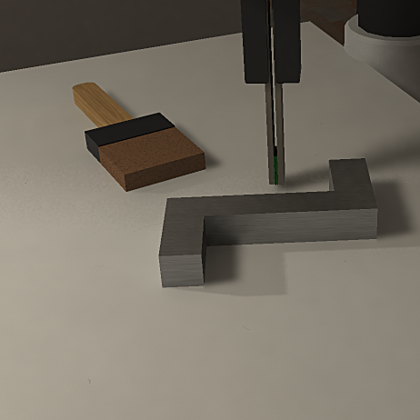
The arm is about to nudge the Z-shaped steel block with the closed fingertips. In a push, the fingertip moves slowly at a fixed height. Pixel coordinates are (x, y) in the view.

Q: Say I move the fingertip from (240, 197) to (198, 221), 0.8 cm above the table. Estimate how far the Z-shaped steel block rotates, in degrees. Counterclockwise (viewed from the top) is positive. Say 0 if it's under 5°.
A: 11
